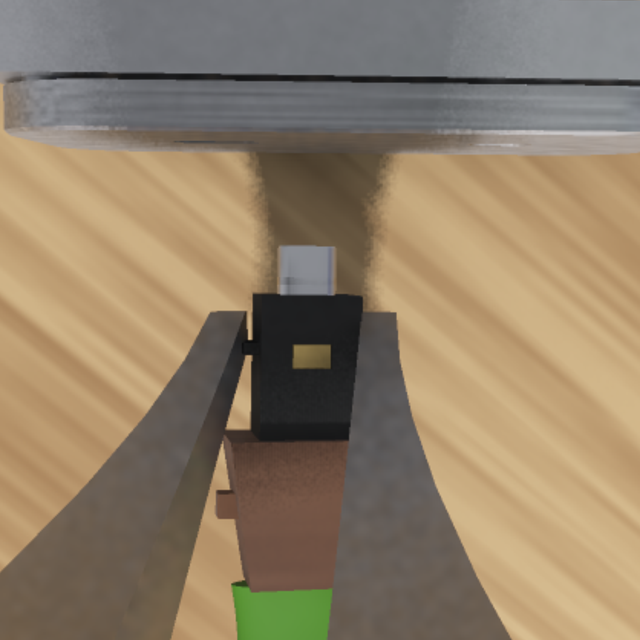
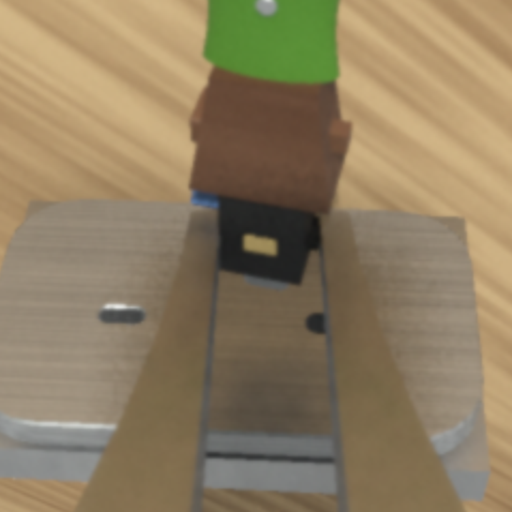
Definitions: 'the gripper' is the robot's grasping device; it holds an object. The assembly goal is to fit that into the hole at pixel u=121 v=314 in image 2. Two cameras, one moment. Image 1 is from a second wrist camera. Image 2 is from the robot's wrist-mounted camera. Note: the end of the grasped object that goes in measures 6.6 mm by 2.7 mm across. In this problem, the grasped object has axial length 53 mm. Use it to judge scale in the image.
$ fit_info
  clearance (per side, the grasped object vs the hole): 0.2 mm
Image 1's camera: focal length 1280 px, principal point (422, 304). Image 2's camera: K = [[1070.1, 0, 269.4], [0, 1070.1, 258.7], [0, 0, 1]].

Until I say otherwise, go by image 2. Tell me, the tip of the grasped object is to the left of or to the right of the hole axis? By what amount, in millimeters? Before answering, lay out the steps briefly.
Leading end at (266, 280), hole at (121, 314)
Gap along the axis ≈ 11.7 mm
Pushed straight in, it lands at (267, 333)
Its miss has a component of 143.2 px to the right
Scale that way ≈ 6.72 px/mm
Offset = 143.2 / 6.72 = 21.3 mm
Final answer: 21.3 mm right
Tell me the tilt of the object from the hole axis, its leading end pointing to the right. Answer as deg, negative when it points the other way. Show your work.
Leading end at (266, 280)
30 mm back along its center line: (269, 118)
If it were straight, that would be at (266, 111)
The difference has a component of 2.3 px to the right
At about 8.35 px/mm, that's 2.3 / 8.35 = 0.3 mm
Its tail end leans asin(0.3 / 30) = 1° that way, so its leading end points to the left
Final answer: -1
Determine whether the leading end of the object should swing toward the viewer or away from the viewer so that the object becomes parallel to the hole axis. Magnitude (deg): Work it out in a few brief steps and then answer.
Leading end at (266, 280)
30 mm back along its center line: (269, 118)
If it were straight, that would be at (266, 111)
The difference has a component of 7.1 px toward the viewer
At about 5.35 px/mm, that's 7.1 / 5.35 = 1.3 mm
Its tail end leans asin(1.3 / 30) = 2° that way, so its leading end points away from the viewer
Final answer: 2° toward
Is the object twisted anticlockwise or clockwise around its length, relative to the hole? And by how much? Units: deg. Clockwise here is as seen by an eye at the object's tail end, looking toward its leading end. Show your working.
Across its leading end, its midline runs from (244, 276) to (289, 284)
Matched to the hole, that would run from (243, 279) to (290, 281)
So it's rolled about 10° clockwise
Final answer: 10° clockwise
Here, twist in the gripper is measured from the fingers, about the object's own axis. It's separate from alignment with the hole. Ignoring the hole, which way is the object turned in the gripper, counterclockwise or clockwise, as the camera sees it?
It's turned clockwise in the gripper.
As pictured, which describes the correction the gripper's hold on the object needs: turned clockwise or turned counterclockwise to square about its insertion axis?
It needs to be turned counterclockwise.
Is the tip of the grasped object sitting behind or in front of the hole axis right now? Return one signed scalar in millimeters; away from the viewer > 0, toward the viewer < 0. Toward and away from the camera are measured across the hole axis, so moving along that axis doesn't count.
-6.1
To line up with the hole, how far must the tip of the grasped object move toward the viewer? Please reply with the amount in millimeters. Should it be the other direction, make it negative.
-6.1
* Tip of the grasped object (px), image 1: (307, 246)
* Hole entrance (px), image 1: (499, 145)
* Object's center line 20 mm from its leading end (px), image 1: (304, 422)
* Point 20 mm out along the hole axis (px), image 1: (497, 317)
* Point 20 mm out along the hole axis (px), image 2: (107, 219)
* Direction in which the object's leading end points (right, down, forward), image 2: [-0.01, 0.66, 0.75]
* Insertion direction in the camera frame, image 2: [0.00, 0.69, 0.73]
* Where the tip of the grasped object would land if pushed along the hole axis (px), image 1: (307, 141)
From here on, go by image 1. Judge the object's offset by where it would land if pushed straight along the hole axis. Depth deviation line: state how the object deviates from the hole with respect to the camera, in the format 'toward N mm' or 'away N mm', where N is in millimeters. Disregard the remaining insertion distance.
toward 3.8 mm
